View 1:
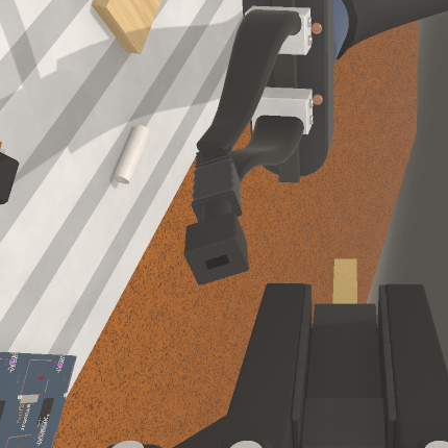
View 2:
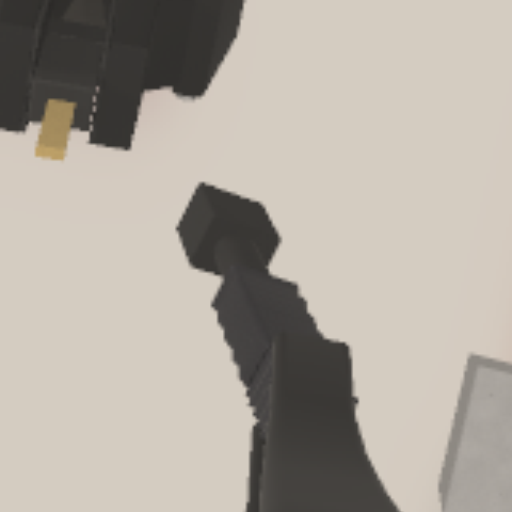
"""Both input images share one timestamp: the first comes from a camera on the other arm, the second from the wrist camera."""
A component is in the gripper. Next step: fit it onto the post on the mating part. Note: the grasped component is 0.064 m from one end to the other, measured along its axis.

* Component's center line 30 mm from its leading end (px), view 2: [257, 299]
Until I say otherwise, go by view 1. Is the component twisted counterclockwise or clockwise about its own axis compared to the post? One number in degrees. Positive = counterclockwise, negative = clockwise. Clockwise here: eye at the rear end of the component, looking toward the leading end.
-15.0
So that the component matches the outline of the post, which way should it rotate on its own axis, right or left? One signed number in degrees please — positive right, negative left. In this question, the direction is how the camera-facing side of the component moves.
15.0
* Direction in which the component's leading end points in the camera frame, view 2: [-0.25, -0.41, 0.88]
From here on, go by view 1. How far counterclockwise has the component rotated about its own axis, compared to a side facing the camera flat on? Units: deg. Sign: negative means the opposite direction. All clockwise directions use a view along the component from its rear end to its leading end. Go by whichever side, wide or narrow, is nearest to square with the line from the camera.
-19.8
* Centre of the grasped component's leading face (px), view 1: [217, 262]
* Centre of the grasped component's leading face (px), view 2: [219, 216]
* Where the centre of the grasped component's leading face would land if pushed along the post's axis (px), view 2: [218, 200]
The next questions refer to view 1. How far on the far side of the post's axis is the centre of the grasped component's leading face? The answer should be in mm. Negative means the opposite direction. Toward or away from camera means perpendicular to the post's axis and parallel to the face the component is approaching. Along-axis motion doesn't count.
10
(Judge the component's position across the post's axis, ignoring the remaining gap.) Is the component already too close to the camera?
No
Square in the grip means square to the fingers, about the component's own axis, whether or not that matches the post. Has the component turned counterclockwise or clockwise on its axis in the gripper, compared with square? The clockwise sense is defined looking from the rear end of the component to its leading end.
Clockwise
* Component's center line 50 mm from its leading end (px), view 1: [216, 177]
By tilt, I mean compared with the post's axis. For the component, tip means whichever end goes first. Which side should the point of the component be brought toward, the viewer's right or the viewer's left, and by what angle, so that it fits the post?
The viewer's left, 9.6°
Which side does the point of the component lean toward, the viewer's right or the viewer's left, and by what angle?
The viewer's right, 9.6°
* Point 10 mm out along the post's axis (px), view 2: [44, 176]
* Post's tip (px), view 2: [50, 153]
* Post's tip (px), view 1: [345, 263]
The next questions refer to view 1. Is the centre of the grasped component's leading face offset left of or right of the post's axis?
Left
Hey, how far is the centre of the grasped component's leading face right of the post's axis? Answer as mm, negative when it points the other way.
-30
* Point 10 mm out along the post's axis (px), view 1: [345, 242]
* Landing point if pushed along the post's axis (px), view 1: [212, 276]
